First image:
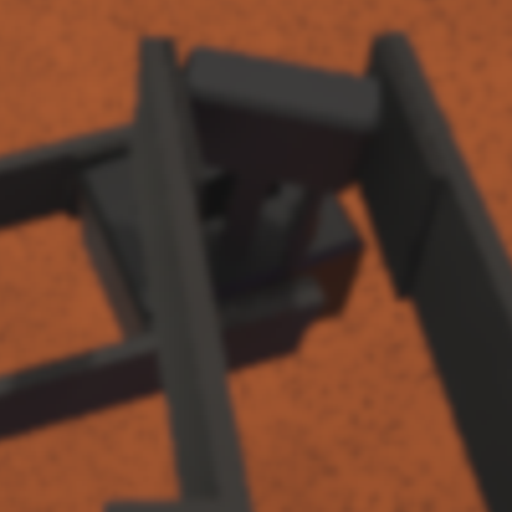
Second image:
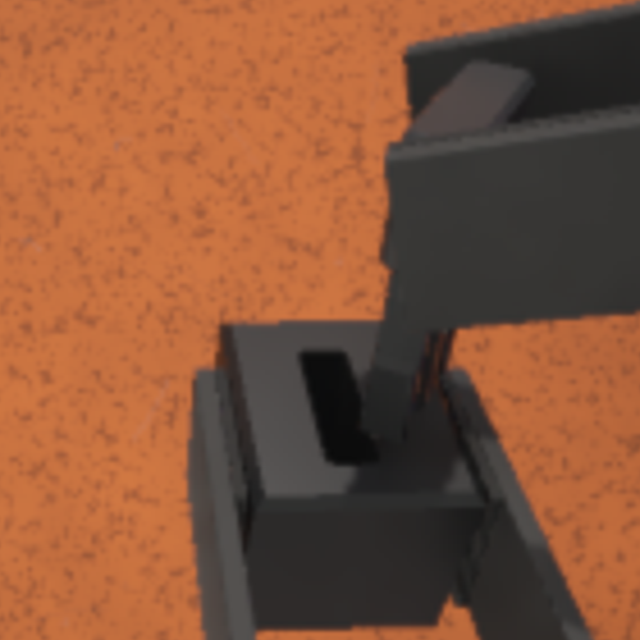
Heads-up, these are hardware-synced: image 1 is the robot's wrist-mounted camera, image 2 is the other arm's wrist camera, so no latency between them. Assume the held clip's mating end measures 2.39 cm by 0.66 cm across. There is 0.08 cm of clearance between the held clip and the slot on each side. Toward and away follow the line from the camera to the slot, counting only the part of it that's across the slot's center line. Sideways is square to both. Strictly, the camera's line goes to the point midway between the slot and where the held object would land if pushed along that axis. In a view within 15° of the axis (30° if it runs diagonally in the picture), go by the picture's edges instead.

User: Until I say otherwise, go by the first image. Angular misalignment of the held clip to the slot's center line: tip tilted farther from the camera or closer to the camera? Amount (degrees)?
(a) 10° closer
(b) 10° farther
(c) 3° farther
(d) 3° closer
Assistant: d
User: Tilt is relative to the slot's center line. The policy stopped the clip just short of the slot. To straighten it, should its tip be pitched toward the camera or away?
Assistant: Its tip should be pitched away from the camera.
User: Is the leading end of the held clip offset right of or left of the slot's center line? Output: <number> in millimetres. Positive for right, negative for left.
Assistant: 4.9
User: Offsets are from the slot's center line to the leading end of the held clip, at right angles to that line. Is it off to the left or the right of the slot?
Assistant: right
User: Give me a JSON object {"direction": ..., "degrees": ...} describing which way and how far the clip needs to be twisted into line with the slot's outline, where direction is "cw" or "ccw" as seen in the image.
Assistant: {"direction": "ccw", "degrees": 33}
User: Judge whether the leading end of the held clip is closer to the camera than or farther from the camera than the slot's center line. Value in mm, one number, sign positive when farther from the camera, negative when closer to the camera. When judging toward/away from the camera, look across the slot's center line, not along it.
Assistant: -8.8
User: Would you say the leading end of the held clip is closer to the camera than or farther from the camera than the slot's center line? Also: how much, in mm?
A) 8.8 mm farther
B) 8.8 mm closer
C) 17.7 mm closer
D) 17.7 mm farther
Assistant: B
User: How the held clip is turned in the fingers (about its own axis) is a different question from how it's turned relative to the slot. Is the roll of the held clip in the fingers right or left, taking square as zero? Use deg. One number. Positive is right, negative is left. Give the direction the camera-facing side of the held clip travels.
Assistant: -15
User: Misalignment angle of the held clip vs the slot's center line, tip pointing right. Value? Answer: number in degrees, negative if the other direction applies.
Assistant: -5
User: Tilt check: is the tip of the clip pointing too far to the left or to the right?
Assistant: left
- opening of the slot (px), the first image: (209, 199)
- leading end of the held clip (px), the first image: (233, 244)
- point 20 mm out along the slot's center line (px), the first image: (214, 140)
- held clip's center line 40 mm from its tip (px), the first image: (275, 108)
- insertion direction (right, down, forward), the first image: [0.11, 0.51, 0.85]
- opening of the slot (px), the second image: (336, 404)
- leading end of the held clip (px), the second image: (404, 397)
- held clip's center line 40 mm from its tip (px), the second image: (462, 147)
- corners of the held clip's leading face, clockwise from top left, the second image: (406, 356), (447, 368), (401, 444), (357, 429)
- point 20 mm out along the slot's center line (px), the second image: (361, 299)
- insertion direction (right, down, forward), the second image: [0.00, 0.69, 0.72]
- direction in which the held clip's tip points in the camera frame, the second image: [0.01, 0.76, 0.65]
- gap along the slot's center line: 1.2 mm
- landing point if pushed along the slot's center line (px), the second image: (402, 403)
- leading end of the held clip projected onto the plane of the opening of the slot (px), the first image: (232, 247)
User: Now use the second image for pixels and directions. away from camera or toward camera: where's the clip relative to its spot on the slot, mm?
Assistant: away from camera, 3.6 mm
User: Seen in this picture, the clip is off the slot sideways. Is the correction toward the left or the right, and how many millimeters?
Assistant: Toward the left, 9.4 mm
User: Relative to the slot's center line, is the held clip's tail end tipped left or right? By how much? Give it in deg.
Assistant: left, 3°
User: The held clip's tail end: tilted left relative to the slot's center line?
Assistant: yes
